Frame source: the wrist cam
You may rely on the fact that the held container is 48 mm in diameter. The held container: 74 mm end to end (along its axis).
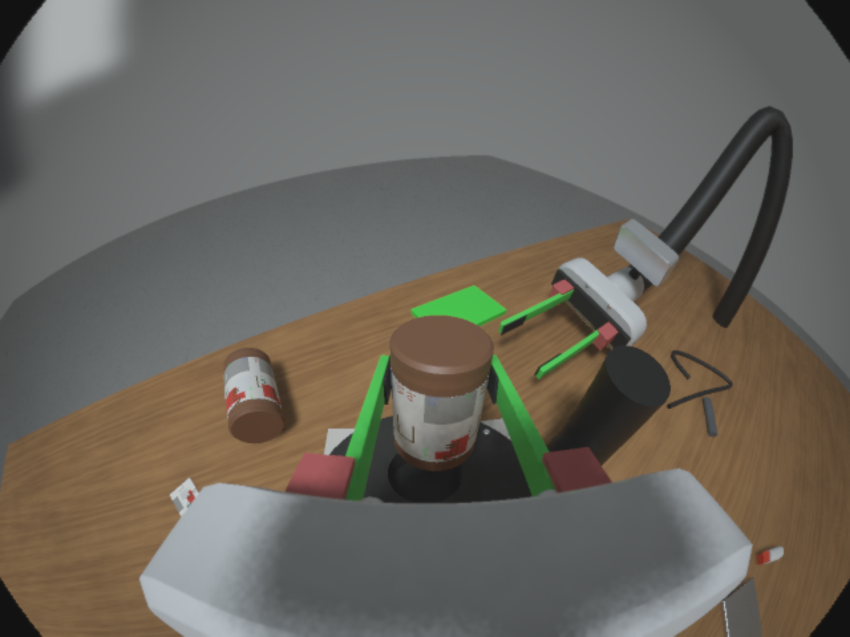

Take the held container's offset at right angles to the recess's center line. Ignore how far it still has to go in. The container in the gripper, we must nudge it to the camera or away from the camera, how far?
To the camera, 4 mm.
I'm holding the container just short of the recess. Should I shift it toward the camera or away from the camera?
I should shift it toward the camera.
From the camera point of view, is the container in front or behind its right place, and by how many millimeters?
Behind, 4 mm
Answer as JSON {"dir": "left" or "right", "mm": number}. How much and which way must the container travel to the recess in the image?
{"dir": "left", "mm": 5}
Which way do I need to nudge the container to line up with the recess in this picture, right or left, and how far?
Left, 5 mm
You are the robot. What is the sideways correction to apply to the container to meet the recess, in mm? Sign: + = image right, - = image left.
-5 mm
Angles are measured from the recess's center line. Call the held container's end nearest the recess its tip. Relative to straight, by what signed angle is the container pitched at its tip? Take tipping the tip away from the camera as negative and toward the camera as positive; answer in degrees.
-1.7°
